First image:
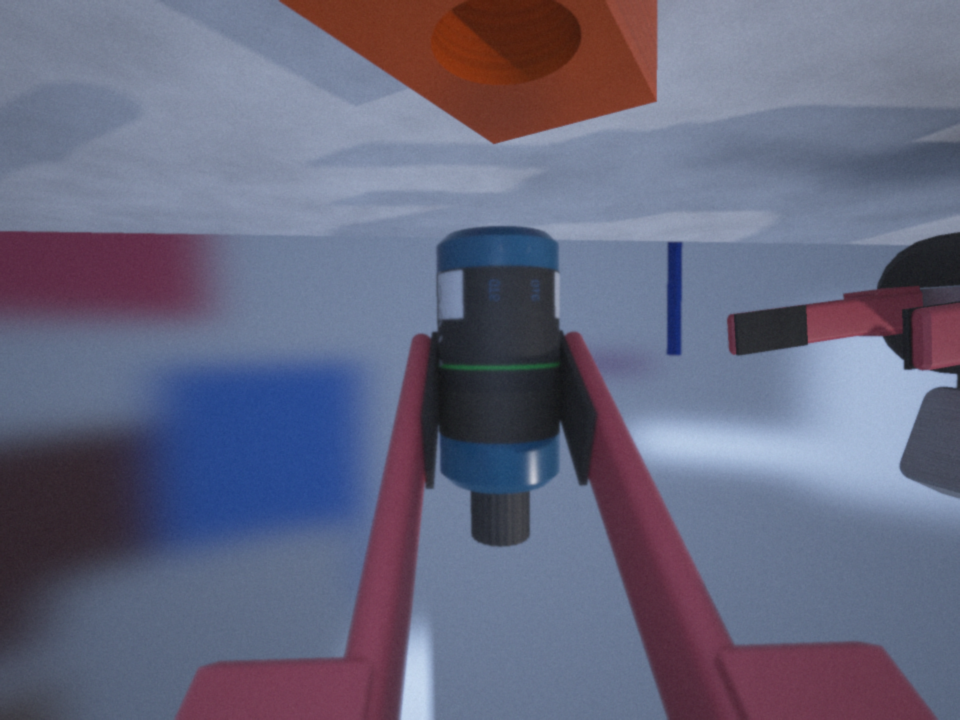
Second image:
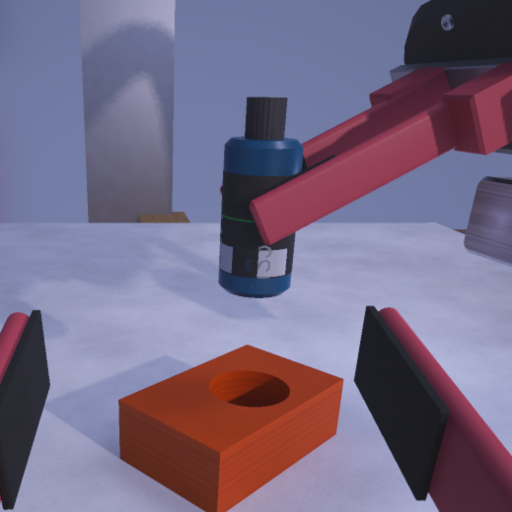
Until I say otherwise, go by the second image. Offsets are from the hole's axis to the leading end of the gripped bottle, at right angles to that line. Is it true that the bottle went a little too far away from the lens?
Yes
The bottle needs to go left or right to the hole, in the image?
Right
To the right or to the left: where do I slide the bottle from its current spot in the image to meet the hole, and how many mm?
To the right, 1.0 mm
